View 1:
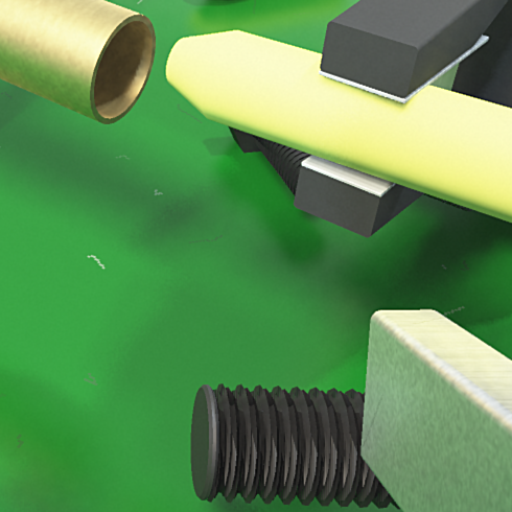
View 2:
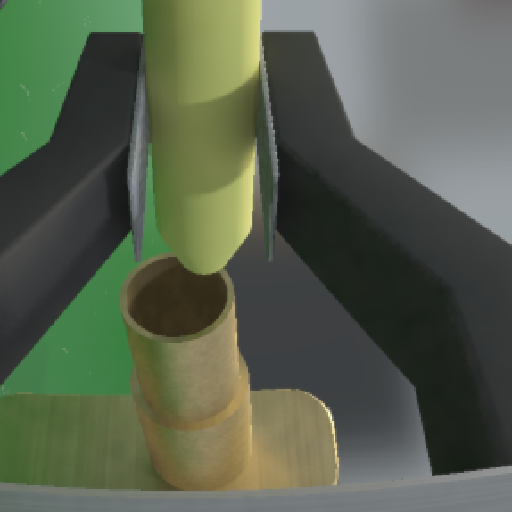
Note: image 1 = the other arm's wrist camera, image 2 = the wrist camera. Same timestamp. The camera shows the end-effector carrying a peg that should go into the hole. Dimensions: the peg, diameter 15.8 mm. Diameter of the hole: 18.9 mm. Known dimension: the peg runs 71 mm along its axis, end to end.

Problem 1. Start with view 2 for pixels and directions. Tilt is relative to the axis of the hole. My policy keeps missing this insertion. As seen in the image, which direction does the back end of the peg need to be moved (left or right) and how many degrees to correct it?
Left, 3 degrees
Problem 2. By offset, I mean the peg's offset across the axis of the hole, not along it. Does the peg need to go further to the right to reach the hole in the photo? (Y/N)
N
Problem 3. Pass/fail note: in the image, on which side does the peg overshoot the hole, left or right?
Right
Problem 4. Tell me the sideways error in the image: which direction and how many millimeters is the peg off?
Right, 6 mm
